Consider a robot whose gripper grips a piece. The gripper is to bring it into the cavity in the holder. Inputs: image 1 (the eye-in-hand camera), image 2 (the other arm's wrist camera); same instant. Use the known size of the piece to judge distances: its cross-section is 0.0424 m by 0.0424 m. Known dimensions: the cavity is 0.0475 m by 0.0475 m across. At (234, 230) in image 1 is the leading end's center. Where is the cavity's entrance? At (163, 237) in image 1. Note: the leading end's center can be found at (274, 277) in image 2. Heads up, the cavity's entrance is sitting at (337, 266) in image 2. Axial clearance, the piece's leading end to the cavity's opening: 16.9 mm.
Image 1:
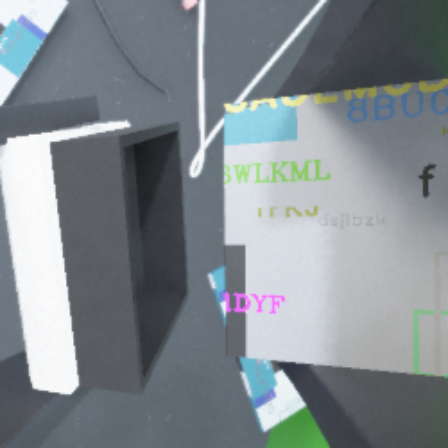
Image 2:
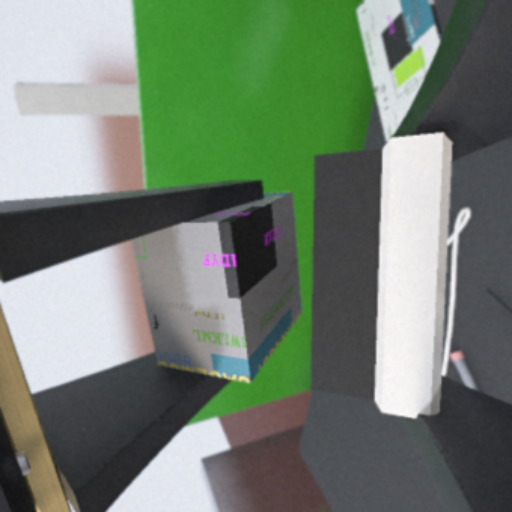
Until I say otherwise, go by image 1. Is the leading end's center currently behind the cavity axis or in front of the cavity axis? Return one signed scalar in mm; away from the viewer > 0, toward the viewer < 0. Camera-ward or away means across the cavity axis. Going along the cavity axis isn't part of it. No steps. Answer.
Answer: -6.4
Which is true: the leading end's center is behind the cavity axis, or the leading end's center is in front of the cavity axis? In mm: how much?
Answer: In front, 6.4 mm
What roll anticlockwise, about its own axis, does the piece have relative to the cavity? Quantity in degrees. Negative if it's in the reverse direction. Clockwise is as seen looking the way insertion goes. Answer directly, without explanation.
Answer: -15
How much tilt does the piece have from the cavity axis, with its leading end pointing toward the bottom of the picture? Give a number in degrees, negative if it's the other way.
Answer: 0
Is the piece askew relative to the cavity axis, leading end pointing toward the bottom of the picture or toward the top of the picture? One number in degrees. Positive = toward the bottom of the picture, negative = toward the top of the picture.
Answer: 0
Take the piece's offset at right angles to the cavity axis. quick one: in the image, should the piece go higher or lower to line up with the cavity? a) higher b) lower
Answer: b
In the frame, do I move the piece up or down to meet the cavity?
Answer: down
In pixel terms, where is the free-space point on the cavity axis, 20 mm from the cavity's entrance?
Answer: (252, 237)
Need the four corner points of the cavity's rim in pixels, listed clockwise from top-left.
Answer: (123, 147), (178, 130), (187, 292), (143, 379)
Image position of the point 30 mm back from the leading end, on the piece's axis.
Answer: (406, 228)
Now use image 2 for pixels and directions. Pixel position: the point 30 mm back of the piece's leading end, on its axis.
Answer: (188, 273)
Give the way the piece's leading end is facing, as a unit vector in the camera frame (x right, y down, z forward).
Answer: [0.89, 0.04, -0.46]
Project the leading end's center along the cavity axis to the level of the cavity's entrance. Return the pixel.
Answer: (332, 280)
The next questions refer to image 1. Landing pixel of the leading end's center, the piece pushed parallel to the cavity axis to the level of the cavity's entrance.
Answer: (156, 230)
